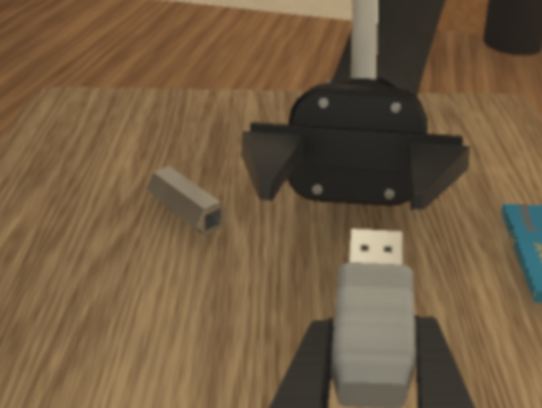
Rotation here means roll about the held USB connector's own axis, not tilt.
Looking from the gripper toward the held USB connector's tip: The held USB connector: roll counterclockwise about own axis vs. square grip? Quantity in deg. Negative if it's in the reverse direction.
-6.7

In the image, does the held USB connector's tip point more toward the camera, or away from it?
away
